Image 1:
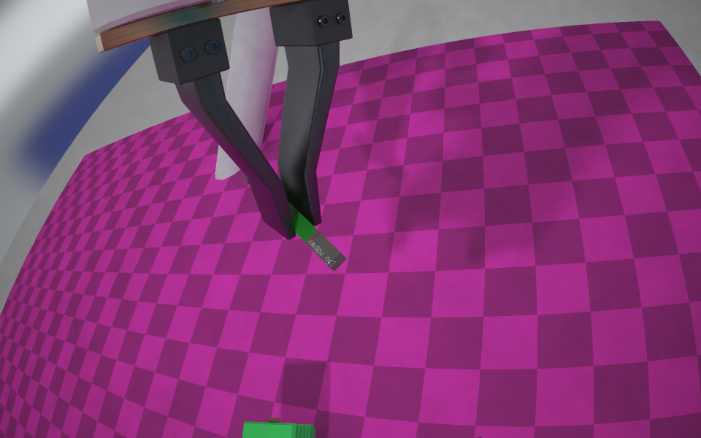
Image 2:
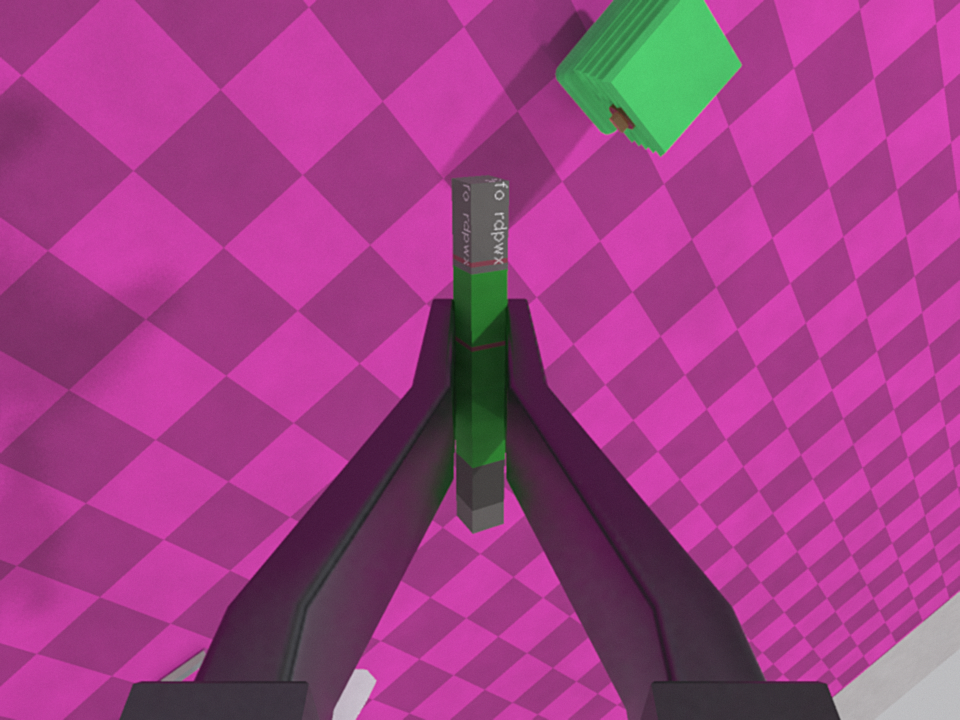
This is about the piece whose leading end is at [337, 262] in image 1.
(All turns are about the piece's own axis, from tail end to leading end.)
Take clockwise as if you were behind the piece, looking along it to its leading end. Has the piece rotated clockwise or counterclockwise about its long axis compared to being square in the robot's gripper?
Clockwise
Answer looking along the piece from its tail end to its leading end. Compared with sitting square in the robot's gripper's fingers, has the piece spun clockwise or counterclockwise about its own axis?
Clockwise
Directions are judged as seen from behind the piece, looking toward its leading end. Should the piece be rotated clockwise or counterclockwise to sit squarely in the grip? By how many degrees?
Counterclockwise, 28.5°
